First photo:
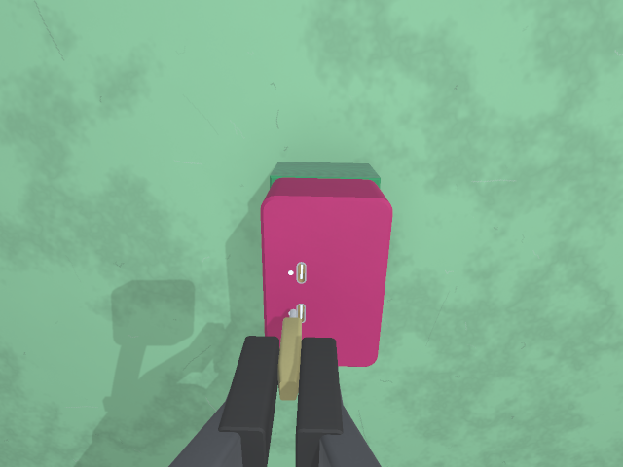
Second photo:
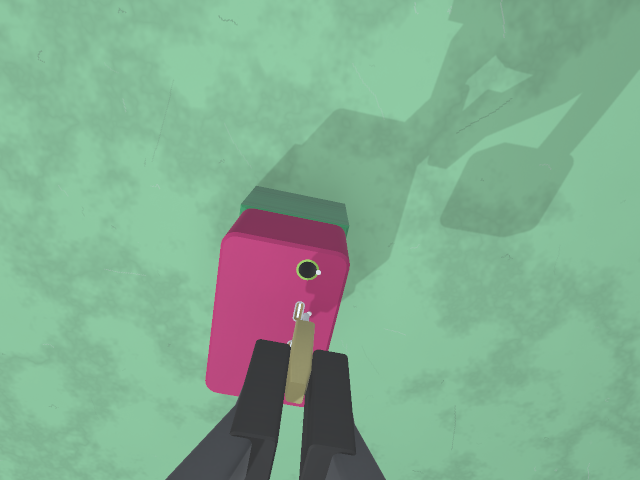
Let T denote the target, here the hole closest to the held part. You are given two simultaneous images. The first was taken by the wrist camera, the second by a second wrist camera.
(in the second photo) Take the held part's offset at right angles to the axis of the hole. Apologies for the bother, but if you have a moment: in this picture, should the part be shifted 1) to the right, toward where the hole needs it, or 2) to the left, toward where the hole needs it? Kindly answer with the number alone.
2
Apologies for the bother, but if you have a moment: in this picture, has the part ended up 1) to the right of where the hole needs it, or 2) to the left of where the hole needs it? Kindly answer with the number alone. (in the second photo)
1
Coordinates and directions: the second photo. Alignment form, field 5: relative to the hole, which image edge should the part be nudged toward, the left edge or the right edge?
Left edge
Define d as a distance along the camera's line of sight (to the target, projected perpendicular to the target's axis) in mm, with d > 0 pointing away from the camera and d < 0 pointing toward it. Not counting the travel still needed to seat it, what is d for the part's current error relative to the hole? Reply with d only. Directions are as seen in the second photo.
1.3
